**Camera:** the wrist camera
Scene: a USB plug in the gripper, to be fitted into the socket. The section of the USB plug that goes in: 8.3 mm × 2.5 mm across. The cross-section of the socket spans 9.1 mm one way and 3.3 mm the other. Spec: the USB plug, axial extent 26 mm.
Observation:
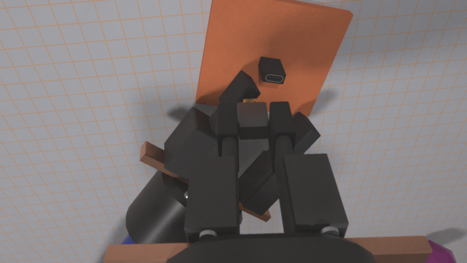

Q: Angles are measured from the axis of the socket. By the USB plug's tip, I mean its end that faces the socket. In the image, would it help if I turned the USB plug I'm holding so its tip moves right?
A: No
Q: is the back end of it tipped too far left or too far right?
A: left
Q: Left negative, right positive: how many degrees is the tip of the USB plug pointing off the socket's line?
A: 4°
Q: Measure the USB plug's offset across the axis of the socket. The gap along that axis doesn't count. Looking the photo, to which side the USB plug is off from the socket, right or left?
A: Left
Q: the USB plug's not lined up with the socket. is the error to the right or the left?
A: to the left
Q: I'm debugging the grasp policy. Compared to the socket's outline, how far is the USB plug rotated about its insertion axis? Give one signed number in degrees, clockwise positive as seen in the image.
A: -14°
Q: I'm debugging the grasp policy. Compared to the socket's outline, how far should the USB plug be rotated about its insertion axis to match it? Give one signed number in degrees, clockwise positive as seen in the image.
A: 14°
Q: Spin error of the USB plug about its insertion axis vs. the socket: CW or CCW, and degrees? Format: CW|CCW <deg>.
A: CCW 14
